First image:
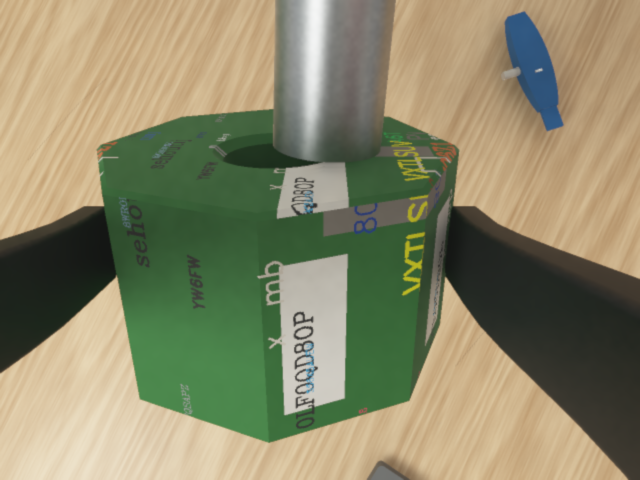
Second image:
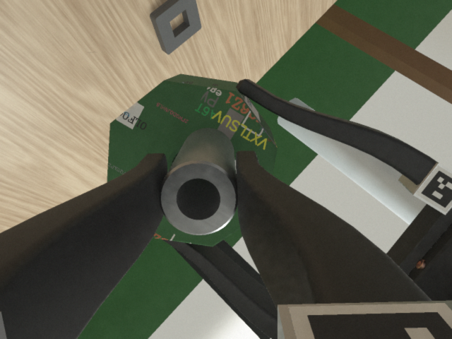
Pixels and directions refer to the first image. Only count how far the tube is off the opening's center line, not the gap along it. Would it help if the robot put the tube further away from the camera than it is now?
Yes

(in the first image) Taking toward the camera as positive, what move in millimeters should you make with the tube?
-0.7 mm

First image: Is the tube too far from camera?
No

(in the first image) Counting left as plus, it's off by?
-10.6 mm

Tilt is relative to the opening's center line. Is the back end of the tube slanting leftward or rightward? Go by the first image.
It slants rightward.

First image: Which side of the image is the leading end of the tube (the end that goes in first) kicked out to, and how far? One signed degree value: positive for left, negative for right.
3.1°
